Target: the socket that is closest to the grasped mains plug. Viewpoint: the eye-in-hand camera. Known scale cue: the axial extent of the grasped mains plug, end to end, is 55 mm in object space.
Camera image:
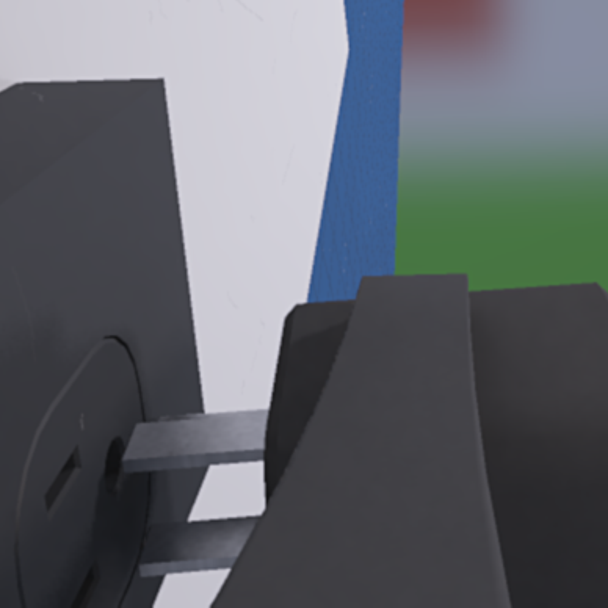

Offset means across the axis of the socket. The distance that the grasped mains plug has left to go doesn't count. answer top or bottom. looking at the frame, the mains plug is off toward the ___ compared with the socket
top
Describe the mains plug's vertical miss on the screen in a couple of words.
Too far up
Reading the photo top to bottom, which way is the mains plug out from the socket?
Toward the top
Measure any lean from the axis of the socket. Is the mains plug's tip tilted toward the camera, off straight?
Yes.
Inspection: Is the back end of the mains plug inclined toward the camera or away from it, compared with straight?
The back end is inclined 4° away from the camera.
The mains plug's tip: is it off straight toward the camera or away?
Toward, by 4°.
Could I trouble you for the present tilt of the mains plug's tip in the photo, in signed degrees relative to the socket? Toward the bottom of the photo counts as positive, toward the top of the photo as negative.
+3°
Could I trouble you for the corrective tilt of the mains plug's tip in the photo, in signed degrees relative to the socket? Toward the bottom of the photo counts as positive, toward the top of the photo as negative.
-3°
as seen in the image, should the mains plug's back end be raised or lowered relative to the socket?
it should be lowered.
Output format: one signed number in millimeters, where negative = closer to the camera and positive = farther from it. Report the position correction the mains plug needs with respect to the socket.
-11.7
